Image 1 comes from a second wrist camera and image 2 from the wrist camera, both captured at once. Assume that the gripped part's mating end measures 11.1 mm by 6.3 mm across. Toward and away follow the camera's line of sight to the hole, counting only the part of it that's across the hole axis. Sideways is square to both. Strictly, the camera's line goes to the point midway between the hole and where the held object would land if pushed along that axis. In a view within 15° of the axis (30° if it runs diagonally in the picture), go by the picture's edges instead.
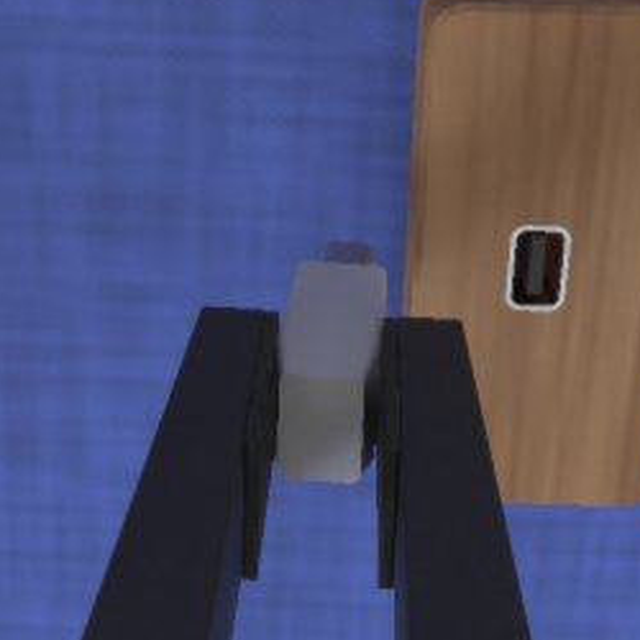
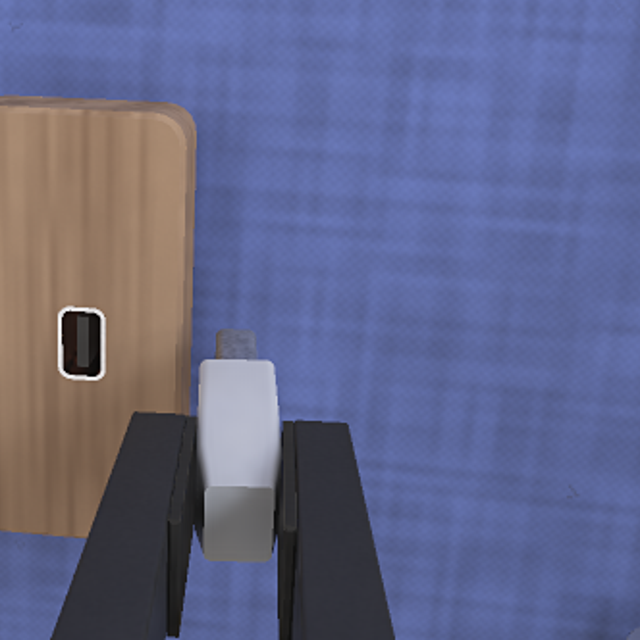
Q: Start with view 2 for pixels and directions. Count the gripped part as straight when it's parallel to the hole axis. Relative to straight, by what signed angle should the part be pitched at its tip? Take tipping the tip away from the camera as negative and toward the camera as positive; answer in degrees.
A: -5°

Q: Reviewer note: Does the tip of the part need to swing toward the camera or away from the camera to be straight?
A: The tip needs to swing 5° away from the camera.

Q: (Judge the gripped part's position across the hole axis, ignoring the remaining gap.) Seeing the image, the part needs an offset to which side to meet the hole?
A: The left

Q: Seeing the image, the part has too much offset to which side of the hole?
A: The right

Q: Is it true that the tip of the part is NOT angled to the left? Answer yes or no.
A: no

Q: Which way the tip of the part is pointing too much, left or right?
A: It points too much to the left.

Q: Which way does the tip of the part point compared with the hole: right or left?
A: Left
